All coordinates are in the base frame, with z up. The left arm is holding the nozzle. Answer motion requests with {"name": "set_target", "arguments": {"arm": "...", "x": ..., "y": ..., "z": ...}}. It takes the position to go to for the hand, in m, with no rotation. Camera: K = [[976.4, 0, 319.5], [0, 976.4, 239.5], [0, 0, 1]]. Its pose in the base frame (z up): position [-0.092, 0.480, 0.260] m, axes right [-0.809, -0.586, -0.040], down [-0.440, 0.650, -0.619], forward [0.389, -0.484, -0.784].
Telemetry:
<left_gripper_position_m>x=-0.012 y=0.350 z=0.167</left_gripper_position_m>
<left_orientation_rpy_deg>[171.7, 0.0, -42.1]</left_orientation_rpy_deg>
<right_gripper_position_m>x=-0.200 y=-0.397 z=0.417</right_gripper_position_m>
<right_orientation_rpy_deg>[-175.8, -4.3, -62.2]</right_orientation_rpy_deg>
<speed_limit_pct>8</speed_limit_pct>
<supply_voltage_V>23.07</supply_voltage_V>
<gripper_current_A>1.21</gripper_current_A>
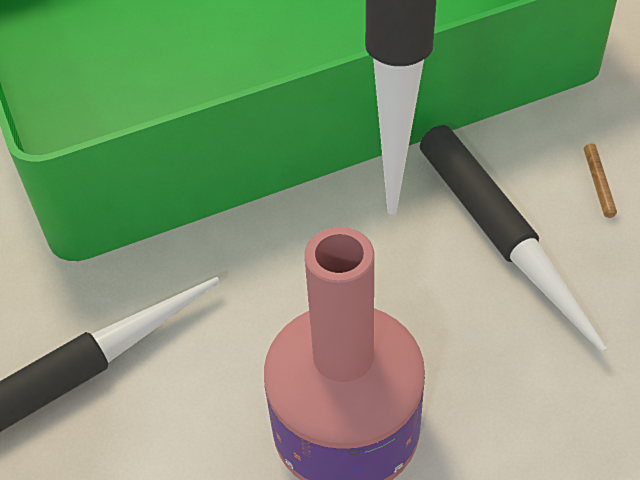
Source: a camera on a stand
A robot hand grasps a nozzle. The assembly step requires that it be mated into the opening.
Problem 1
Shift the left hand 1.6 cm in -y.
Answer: {"name": "set_target", "arguments": {"arm": "left", "x": -0.012, "y": 0.334, "z": 0.167}}
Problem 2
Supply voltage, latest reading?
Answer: 23.07 V
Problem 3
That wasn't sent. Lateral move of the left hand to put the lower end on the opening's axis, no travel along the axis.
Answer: {"name": "set_target", "arguments": {"arm": "left", "x": -0.006, "y": 0.362, "z": 0.167}}
